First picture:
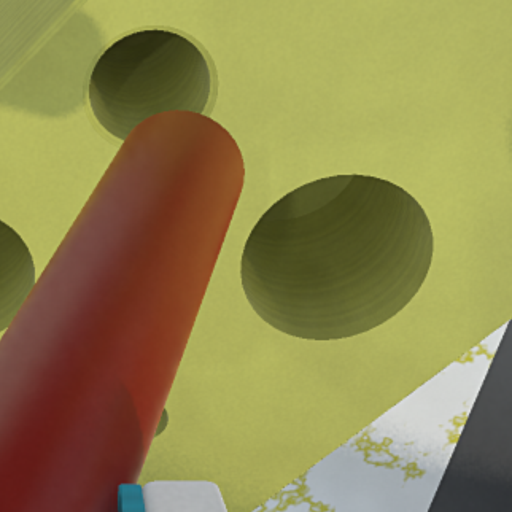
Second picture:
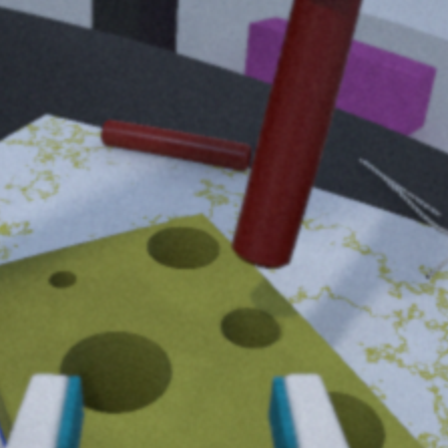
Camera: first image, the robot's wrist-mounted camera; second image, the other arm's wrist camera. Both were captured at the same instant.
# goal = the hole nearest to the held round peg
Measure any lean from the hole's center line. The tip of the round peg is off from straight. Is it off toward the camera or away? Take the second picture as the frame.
toward
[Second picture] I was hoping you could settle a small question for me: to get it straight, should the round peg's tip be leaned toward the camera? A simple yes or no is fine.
No
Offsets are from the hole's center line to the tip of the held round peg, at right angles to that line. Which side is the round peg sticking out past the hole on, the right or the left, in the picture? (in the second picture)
left
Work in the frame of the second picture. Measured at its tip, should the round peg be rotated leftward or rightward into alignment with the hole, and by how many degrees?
Rightward, 7°
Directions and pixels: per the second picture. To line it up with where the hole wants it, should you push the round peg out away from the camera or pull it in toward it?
Push out
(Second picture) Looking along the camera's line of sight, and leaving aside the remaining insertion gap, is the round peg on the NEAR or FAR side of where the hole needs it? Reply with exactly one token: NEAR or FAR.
NEAR
